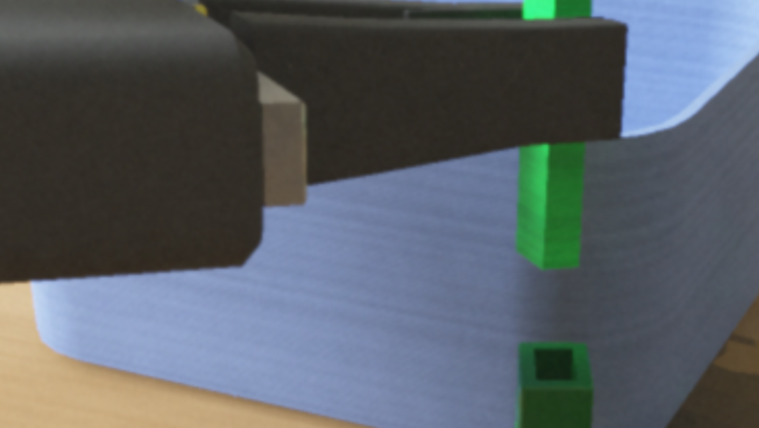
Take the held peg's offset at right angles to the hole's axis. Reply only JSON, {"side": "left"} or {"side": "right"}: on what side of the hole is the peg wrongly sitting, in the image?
{"side": "left"}

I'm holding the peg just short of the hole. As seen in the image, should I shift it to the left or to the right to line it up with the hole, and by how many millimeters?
To the right, 2.3 mm

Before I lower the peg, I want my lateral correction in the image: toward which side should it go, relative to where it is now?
The right.

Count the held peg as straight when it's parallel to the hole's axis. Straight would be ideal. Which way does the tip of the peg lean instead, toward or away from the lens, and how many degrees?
Toward the lens, 7°
